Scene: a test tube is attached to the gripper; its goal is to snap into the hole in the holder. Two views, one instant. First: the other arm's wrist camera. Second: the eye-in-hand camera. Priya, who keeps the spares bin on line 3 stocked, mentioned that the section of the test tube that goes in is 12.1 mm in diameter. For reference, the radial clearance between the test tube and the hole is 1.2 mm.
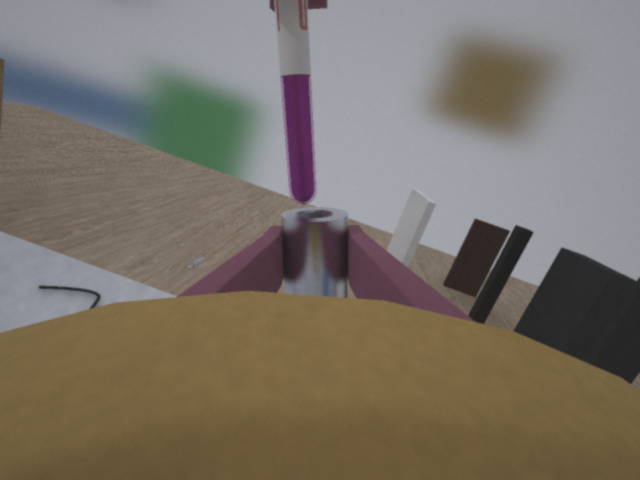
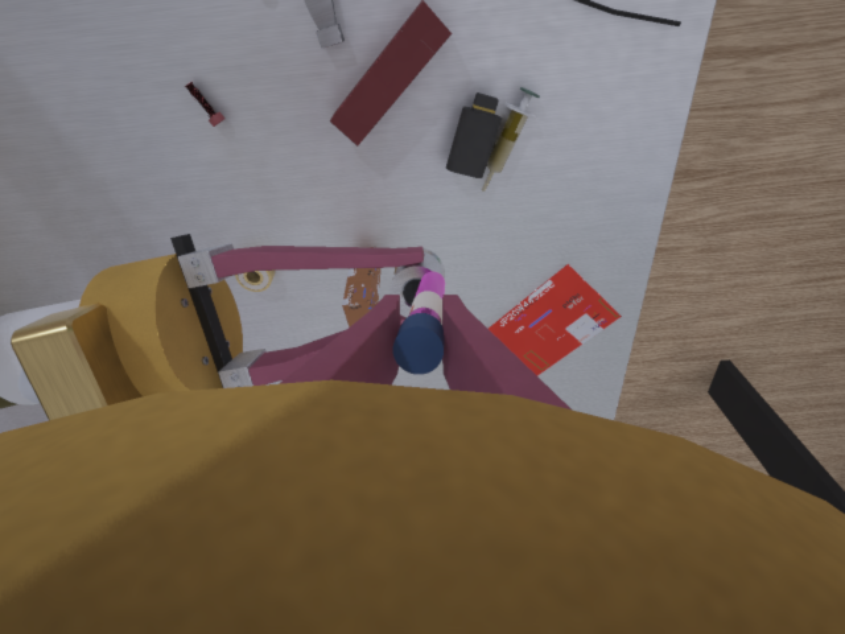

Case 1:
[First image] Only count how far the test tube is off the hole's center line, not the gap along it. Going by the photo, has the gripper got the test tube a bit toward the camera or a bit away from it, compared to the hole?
A bit away from the camera, 10 mm.

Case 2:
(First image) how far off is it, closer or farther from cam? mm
farther, 10 mm

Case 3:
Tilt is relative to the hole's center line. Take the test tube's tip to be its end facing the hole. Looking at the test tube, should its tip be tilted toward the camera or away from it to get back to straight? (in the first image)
toward

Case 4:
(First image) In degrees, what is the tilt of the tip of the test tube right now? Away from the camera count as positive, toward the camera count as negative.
+2.0°

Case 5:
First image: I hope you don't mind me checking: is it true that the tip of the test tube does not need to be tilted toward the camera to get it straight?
No

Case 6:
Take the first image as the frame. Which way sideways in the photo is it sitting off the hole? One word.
left

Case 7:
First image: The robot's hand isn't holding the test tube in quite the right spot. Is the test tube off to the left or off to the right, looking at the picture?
It's off to the left.

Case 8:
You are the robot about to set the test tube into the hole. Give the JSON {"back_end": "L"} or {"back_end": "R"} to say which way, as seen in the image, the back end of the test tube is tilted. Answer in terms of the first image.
{"back_end": "L"}
